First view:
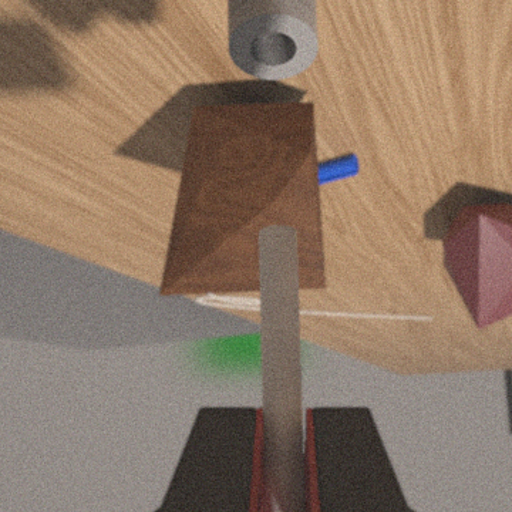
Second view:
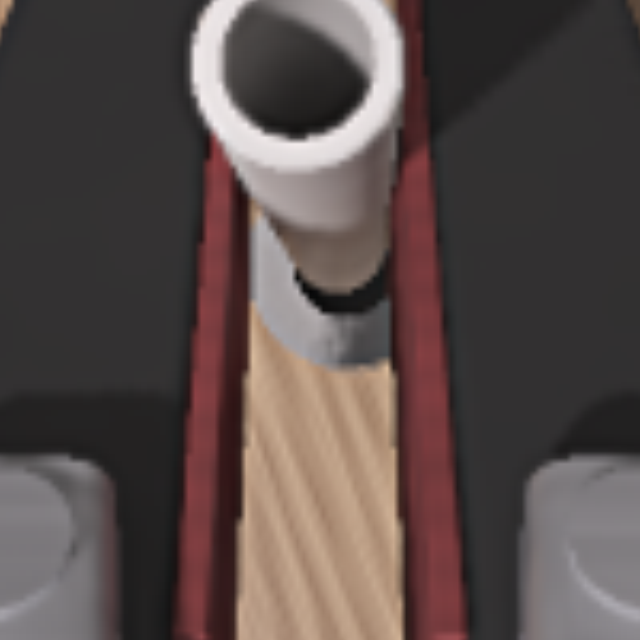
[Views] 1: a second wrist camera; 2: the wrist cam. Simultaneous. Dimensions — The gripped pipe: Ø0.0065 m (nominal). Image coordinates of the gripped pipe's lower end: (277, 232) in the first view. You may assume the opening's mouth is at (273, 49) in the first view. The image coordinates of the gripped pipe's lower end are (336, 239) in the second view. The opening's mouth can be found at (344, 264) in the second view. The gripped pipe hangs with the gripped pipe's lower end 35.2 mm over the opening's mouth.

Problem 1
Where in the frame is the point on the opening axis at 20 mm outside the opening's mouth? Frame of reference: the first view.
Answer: (275, 151)
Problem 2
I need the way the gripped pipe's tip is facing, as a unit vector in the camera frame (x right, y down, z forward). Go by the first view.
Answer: [-0.03, -0.99, 0.15]
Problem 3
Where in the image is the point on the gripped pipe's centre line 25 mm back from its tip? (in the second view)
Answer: (328, 200)
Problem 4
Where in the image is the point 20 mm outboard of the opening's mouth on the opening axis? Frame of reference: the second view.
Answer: (340, 245)
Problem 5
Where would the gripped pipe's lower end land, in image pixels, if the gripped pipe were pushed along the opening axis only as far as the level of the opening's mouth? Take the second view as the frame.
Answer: (344, 274)
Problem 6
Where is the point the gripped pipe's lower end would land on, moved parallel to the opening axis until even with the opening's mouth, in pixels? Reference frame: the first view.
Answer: (273, 46)
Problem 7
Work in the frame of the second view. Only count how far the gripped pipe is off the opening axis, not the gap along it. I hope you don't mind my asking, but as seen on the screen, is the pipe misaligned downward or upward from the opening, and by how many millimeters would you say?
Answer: Downward, 0.8 mm
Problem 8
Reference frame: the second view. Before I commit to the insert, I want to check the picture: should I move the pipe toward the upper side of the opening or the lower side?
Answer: Move it toward the upper side in the picture.
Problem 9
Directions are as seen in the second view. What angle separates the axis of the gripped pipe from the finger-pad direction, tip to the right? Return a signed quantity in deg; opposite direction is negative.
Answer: +1.5
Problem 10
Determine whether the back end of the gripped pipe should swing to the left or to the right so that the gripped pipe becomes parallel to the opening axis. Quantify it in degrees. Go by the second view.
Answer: 0.0°
